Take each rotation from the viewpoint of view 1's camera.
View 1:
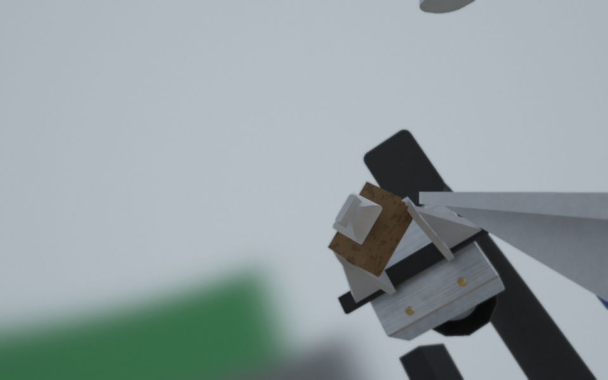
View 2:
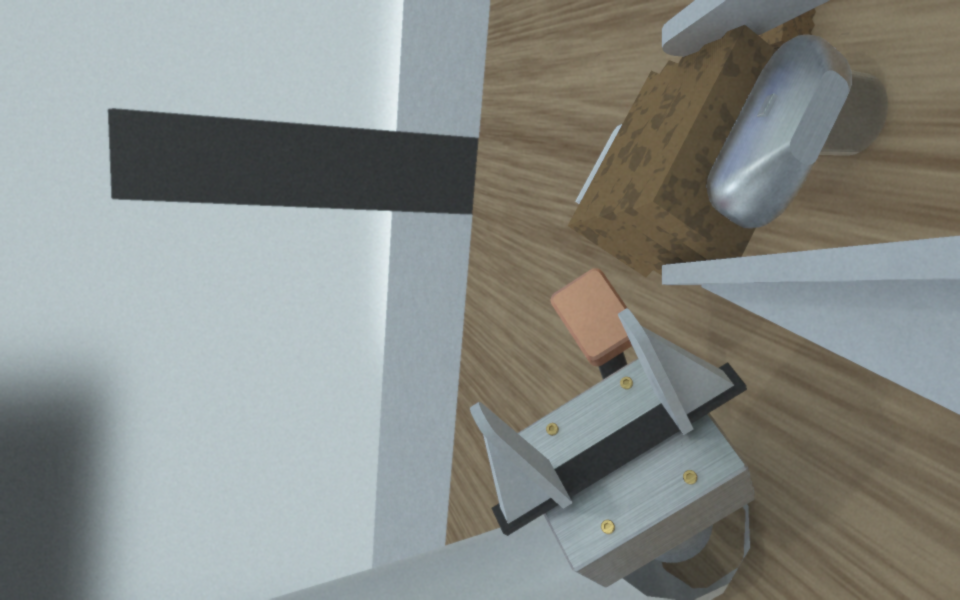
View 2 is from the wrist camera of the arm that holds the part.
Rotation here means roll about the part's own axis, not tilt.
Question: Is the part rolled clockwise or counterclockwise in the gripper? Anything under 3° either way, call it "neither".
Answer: Counterclockwise

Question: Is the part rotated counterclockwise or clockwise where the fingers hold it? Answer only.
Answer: Counterclockwise

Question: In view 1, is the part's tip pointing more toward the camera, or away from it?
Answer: Toward
